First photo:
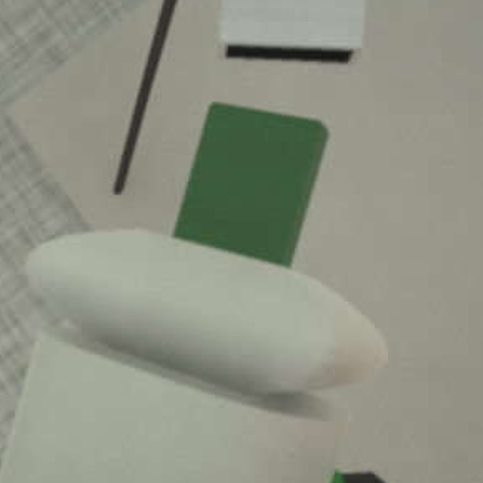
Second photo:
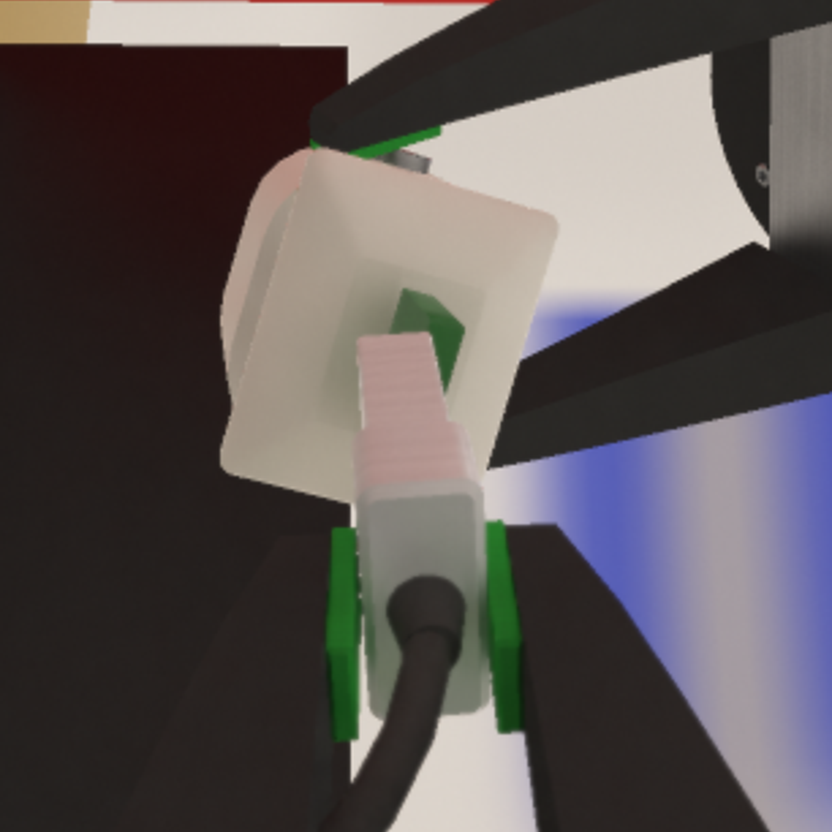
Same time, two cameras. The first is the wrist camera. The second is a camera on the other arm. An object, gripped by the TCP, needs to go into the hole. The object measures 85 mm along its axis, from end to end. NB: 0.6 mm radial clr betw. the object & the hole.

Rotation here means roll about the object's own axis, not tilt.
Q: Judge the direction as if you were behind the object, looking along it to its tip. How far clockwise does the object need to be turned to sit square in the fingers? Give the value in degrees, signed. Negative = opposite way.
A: 27
